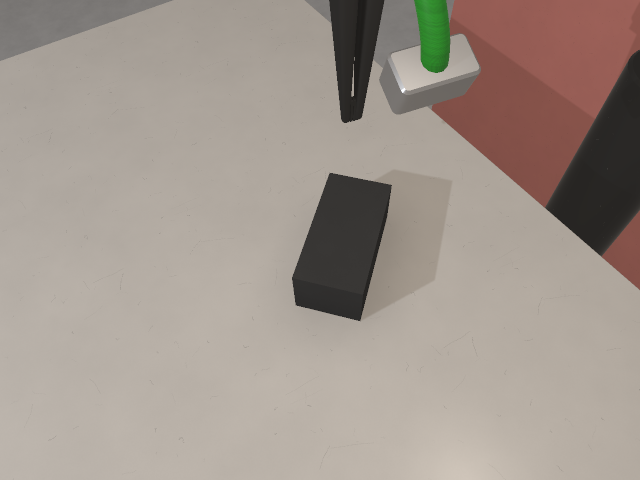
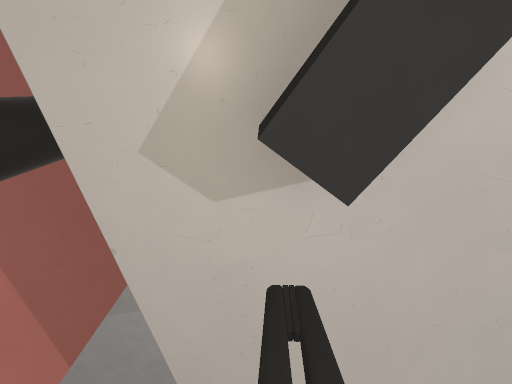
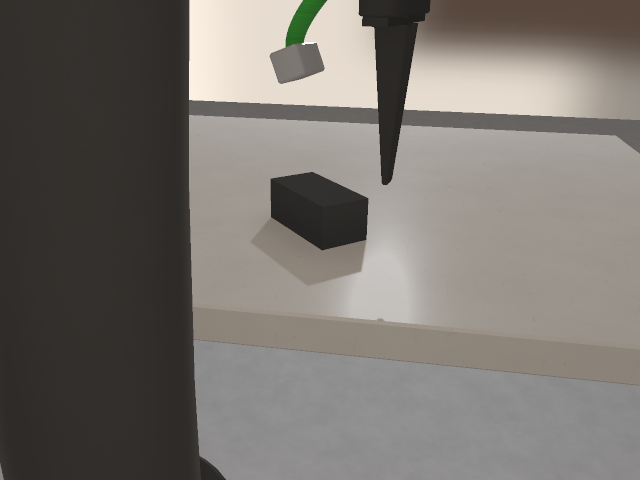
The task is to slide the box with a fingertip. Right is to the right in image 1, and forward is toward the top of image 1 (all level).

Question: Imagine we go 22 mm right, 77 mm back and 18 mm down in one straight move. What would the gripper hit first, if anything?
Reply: Nothing
